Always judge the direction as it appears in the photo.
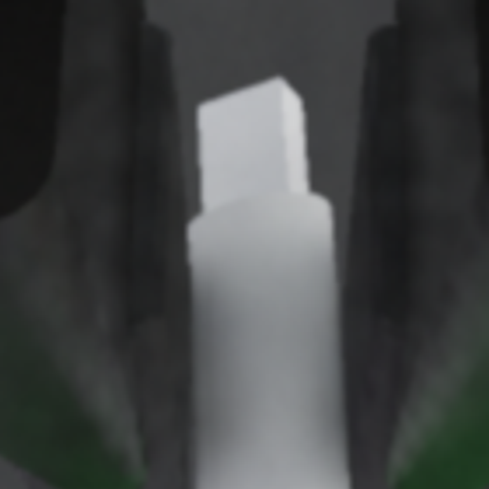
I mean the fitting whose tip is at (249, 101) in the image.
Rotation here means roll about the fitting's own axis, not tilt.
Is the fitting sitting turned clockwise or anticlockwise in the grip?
Anticlockwise
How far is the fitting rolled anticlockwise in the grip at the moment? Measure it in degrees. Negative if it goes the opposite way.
+27
